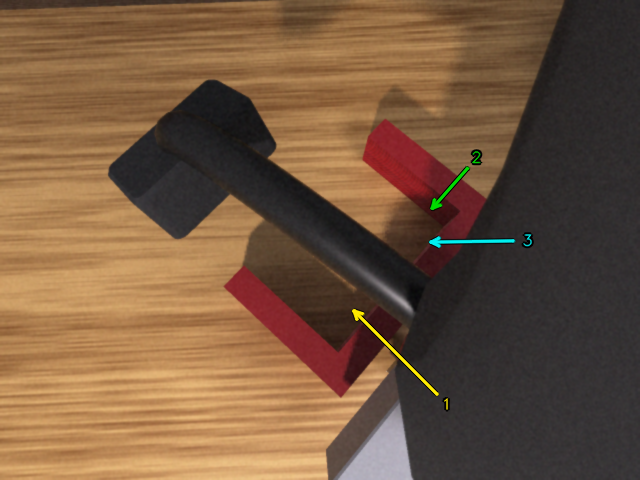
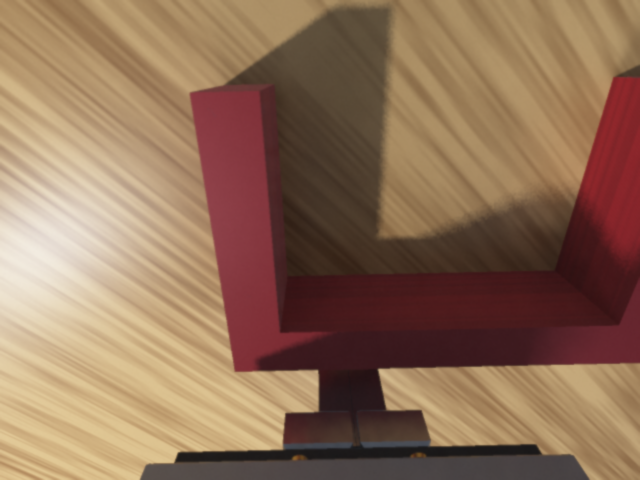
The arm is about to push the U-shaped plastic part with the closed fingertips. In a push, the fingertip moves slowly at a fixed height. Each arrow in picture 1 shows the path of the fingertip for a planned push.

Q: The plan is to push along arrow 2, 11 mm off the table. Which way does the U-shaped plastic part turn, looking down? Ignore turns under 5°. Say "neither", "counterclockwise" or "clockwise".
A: neither
